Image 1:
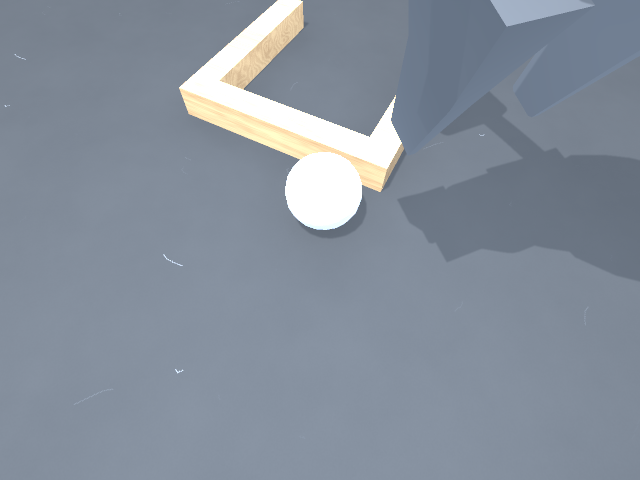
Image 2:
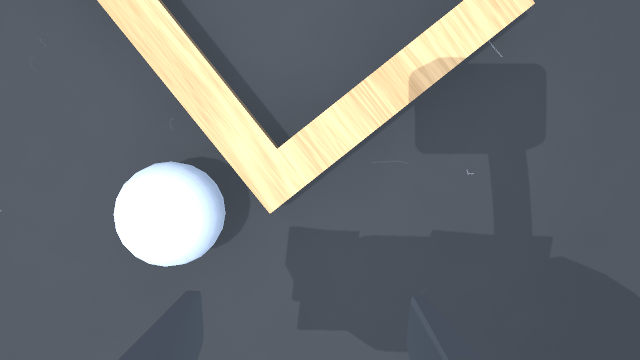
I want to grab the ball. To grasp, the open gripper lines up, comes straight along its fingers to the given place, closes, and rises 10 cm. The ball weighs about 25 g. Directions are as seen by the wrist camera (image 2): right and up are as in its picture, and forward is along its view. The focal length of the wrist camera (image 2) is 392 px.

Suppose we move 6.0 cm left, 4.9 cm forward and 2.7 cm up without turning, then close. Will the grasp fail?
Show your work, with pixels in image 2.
Open fingertips: (94, 210) and (240, 214)
Their height above the table: 2.0 cm
Way in: clear.
The fingers overlap it by 2.3 cm from their tips.
Width at the pads: 4.3 cm
Once gripped, the pads press on it head-on.
Weight: about 25 g
Center of mass: (172, 213)
The pads can hold that.
Answer: No

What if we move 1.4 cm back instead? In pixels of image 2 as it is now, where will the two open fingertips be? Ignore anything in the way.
(186, 333) and (420, 338)
